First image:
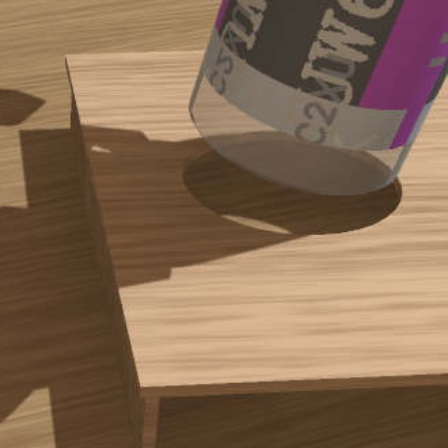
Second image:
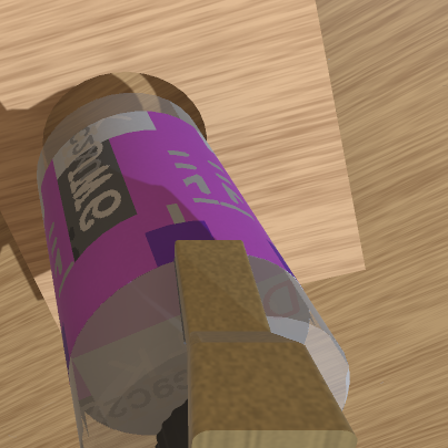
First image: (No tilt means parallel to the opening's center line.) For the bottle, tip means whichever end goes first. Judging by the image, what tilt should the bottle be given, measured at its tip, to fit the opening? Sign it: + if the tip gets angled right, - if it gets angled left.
12.1°

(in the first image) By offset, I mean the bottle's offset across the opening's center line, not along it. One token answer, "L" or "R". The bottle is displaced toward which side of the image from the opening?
L
